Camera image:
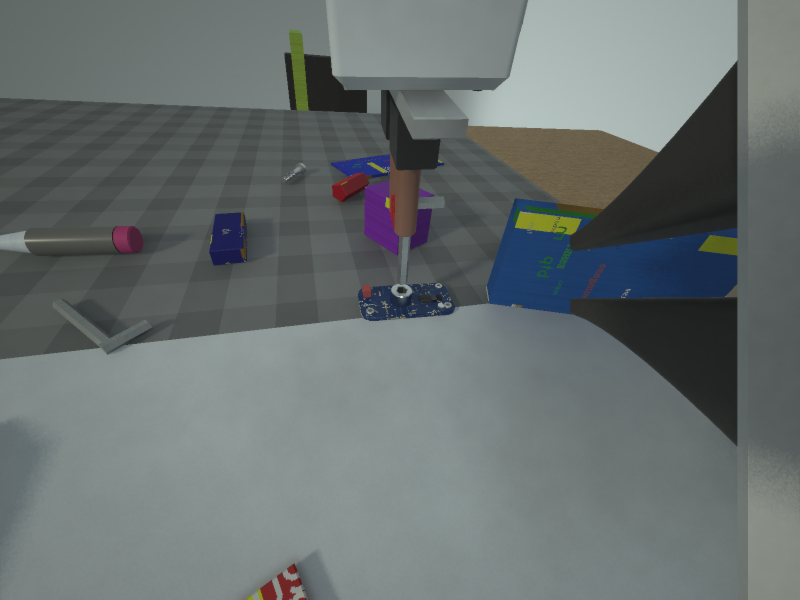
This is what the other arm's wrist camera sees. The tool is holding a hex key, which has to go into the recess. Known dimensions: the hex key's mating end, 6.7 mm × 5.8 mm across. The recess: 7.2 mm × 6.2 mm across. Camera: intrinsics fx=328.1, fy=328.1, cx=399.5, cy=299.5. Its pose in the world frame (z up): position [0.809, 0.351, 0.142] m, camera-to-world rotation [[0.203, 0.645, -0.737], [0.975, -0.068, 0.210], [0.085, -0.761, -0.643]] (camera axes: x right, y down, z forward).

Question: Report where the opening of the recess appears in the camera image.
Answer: [401, 290]

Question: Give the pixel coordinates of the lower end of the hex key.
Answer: [402, 282]

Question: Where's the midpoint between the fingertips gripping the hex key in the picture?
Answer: [401, 222]

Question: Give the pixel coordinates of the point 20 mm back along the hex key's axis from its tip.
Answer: [403, 257]

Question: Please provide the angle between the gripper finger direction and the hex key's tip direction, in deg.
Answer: 0

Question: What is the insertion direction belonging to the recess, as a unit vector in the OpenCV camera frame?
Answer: [-0.09, 0.76, 0.64]

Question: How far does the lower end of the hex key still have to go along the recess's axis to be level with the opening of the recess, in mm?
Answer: 5.8 mm

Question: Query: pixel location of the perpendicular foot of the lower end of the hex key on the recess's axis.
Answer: [402, 282]

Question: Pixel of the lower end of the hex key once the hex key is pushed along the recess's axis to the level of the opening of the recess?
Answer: [401, 289]

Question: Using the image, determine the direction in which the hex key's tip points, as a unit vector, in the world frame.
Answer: [-0.09, 0.06, -0.99]

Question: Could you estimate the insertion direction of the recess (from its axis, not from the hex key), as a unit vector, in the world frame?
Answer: [0.00, 0.00, -1.00]

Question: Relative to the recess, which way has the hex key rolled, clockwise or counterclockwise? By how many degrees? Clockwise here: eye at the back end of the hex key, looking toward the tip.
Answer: Unclear from this view: probably between 33° clockwise and 4° counterclockwise. I'd look again from closer, or from another side.

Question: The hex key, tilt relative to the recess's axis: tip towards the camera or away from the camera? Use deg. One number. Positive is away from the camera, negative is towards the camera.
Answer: 6

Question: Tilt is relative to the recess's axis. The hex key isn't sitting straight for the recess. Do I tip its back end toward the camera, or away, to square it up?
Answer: Away

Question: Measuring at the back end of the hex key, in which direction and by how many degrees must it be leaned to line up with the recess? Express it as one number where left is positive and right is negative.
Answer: -2°

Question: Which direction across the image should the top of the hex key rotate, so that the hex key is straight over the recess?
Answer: Right

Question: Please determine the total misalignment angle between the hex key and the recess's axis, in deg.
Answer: 6
